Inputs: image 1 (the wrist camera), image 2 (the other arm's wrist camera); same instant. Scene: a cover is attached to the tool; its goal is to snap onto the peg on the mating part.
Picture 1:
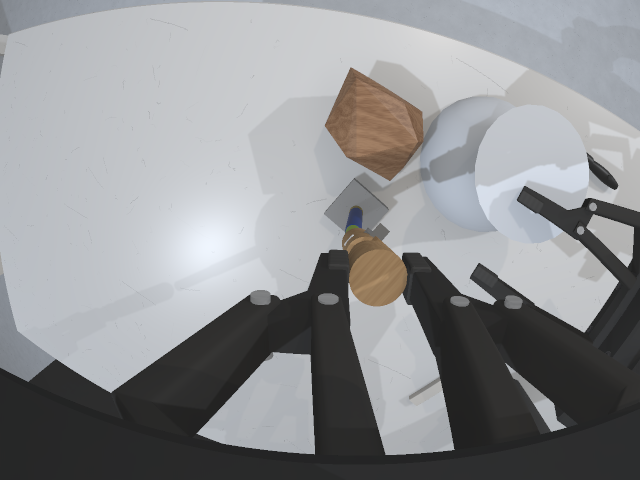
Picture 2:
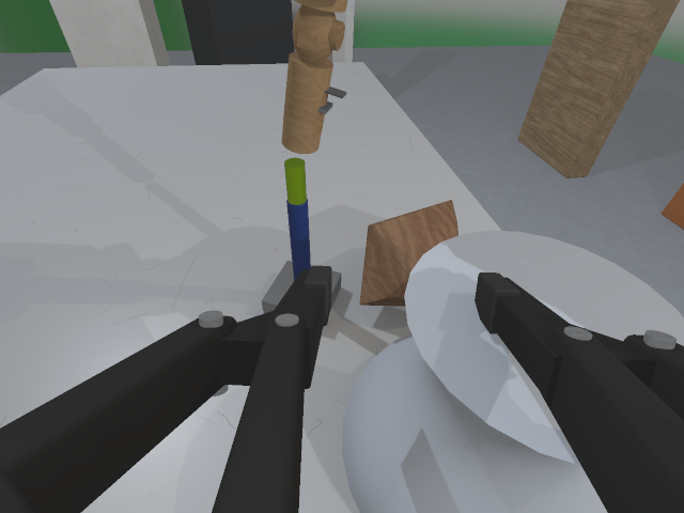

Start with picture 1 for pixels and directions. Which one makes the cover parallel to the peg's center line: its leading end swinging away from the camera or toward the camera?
toward
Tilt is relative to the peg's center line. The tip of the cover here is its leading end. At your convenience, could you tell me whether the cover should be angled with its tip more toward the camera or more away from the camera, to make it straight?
Toward
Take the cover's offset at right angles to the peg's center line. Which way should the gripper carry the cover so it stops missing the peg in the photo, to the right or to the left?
It should carry it to the left.
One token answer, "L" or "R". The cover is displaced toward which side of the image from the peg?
R
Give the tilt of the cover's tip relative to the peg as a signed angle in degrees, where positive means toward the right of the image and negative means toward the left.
-6.1°
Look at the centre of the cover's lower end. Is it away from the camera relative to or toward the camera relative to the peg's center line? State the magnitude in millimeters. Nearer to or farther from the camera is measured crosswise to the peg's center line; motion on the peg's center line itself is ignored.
toward, 2.5 mm
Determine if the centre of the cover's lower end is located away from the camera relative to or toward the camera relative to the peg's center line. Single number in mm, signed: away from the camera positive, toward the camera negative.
-2.5
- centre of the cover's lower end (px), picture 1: (357, 243)
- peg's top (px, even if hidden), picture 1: (351, 241)
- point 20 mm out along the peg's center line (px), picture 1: (350, 253)
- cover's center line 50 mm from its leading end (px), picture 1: (370, 264)
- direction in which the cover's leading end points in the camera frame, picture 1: [0.02, -0.15, 0.99]
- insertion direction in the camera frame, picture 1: [0.14, -0.28, 0.95]
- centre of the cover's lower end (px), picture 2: (300, 144)
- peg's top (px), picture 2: (294, 162)
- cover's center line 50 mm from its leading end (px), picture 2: (318, 9)
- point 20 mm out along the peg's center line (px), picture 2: (291, 118)
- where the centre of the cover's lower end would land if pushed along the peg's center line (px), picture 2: (301, 164)
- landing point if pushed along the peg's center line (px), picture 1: (357, 238)
